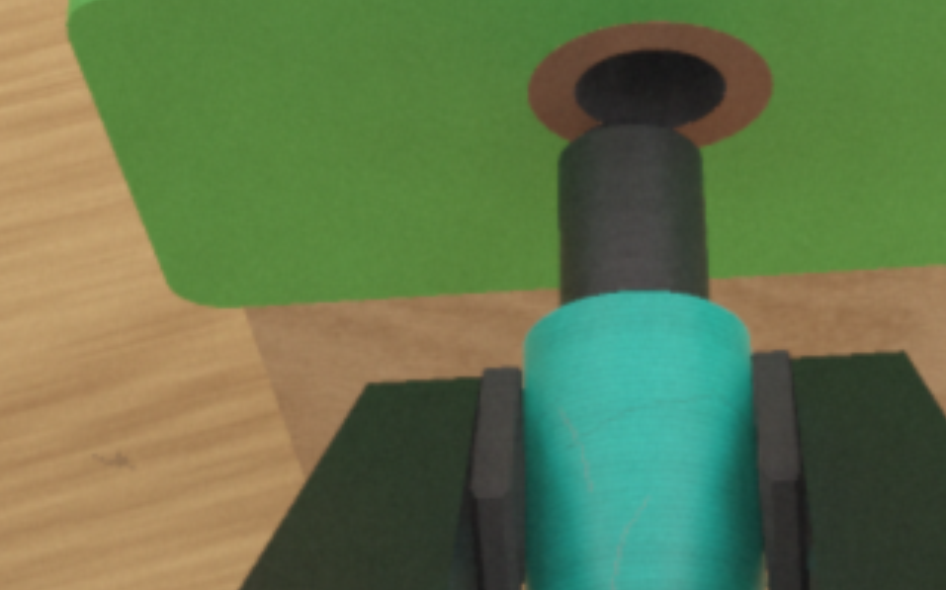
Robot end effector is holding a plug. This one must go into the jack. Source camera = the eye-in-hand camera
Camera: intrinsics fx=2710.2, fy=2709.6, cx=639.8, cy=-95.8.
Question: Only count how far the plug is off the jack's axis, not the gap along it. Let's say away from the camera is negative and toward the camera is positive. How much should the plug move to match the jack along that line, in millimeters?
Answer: +3.8 mm

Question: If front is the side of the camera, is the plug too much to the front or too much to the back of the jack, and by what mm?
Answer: Too much to the back, 3.8 mm.

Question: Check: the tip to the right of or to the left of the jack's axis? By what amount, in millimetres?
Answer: 1.5 mm left

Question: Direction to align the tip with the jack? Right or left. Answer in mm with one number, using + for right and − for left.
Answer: 1.5

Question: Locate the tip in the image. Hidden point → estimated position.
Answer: [629, 144]

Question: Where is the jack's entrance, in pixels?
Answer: [650, 90]

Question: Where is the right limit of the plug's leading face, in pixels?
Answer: [679, 142]

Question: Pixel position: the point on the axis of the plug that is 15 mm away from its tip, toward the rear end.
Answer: [637, 361]

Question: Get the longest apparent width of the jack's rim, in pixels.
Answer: 152

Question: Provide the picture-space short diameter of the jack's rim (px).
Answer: 82

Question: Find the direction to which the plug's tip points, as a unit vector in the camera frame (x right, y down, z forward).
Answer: [-0.03, -0.80, 0.60]

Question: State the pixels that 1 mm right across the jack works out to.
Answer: 16.2

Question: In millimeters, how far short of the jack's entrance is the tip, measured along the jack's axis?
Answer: 1.5 mm

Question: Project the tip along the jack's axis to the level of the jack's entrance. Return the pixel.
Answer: [628, 124]
